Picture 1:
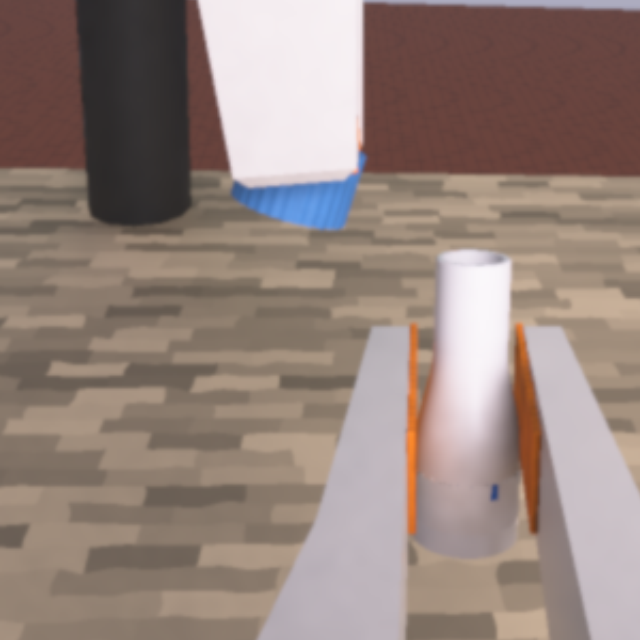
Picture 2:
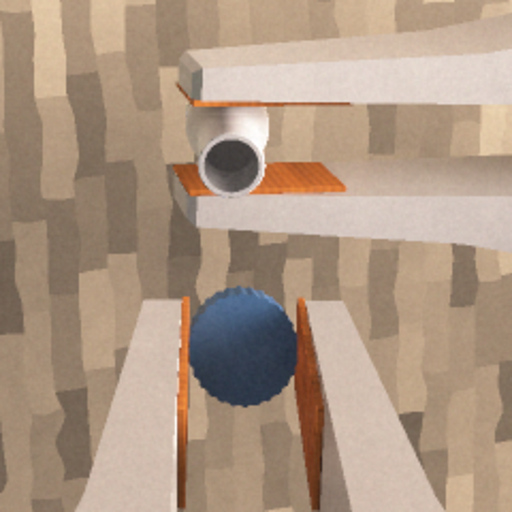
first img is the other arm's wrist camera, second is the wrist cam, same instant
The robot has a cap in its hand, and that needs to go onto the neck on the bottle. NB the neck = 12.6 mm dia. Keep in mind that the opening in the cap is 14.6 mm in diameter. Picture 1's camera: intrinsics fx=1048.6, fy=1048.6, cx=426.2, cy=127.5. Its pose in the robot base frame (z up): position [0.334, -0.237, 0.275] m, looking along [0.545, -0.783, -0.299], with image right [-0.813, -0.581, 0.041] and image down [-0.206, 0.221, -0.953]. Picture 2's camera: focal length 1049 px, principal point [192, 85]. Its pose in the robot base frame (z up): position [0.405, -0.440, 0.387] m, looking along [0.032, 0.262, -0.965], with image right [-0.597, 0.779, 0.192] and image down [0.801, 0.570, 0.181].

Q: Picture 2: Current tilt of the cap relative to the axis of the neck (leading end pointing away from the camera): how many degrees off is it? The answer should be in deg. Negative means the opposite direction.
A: 16
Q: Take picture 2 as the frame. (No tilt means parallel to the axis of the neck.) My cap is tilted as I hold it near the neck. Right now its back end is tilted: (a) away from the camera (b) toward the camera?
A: b
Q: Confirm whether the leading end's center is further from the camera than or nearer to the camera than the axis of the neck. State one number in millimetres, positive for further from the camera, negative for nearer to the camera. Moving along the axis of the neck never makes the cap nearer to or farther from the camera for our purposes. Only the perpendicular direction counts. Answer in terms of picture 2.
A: 31.0
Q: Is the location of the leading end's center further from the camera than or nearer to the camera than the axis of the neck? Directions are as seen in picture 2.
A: Further
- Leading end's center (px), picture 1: [288, 208]
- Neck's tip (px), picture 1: [473, 257]
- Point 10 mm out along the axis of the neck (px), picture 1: [475, 198]
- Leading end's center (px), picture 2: [240, 339]
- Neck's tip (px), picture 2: [231, 166]
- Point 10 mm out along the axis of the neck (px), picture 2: [233, 181]
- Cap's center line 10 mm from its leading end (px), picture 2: [243, 348]
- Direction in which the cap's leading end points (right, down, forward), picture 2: [0.00, 0.09, 1.00]
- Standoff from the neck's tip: 8.0 mm
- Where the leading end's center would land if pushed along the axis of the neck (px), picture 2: [238, 321]
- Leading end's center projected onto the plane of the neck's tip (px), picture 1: [287, 256]
